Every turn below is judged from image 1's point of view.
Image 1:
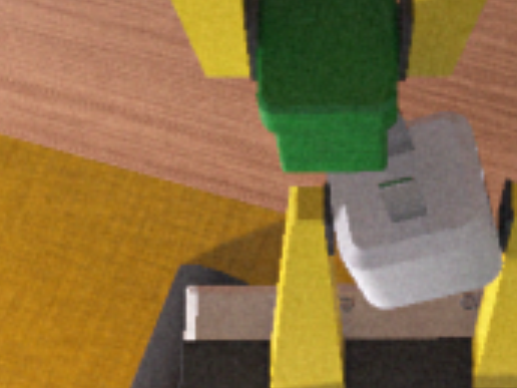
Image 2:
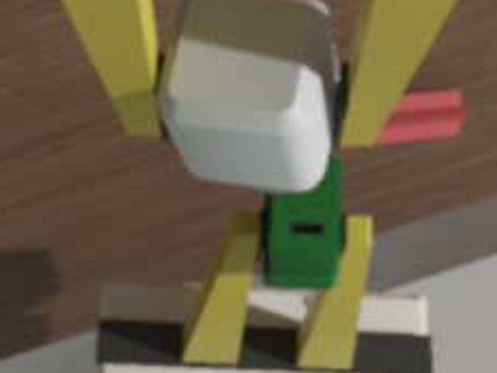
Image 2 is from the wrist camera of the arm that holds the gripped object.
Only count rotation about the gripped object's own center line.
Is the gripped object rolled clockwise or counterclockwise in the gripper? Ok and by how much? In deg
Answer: 10 deg counterclockwise
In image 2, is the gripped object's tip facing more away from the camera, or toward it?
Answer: away
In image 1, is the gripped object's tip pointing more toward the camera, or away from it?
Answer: toward
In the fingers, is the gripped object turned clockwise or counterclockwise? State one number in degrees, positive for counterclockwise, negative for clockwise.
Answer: 10
